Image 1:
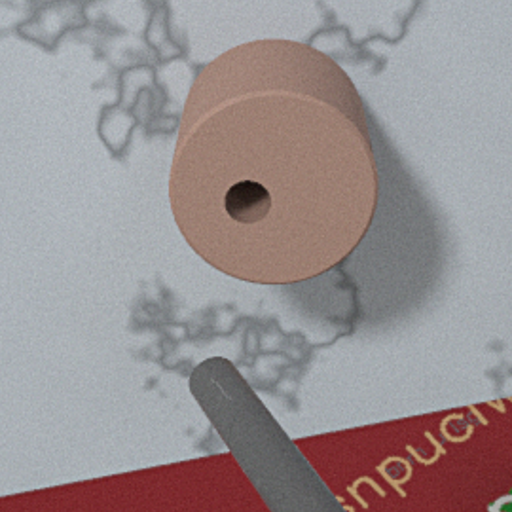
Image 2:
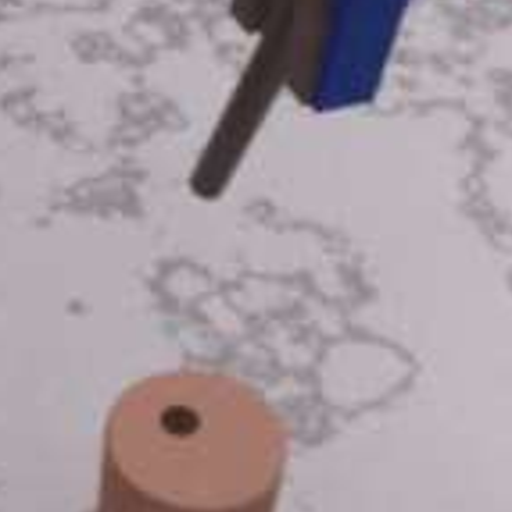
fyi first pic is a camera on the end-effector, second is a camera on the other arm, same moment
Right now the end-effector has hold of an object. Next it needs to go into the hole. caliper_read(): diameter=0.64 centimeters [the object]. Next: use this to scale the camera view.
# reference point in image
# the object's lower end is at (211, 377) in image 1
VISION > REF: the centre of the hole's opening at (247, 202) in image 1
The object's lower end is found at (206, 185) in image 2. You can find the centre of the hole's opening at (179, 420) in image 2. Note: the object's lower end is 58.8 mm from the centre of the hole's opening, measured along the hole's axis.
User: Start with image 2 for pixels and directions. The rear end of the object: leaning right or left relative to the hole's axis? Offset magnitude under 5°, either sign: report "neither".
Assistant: right
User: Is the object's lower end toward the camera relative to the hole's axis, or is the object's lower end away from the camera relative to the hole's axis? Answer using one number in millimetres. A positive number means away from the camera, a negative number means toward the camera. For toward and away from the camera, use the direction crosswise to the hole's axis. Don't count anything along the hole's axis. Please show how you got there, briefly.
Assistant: Image 2: tip at (206, 185), hole at (179, 420)
Image 1: tip at (211, 377), hole at (247, 202)
Let g be the gap along the axis, d the offset away from image 2's camera, and s the offset to the right in image 2
s ≈ -1.4 mm
In image 2 it looks 40.1 mm out along the axis: 0.64 g + 0.77 d = 40.1
In image 1 it looks -3.6 mm across the axis (right is positive): -0.92 d + 0.4 s = -3.6
Solving: g = 58.7 mm, d = 3.3 mm
Answer: +3.3
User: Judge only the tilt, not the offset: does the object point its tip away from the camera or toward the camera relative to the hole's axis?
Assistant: away
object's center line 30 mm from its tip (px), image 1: (304, 506)
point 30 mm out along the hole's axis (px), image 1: (244, 279)
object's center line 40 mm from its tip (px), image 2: (274, 57)
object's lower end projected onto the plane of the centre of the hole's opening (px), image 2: (174, 406)
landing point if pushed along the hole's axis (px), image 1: (226, 201)
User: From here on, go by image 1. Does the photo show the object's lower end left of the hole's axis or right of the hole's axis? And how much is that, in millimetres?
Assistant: left, 3.6 mm
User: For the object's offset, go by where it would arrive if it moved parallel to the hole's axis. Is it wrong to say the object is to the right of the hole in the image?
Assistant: Yes
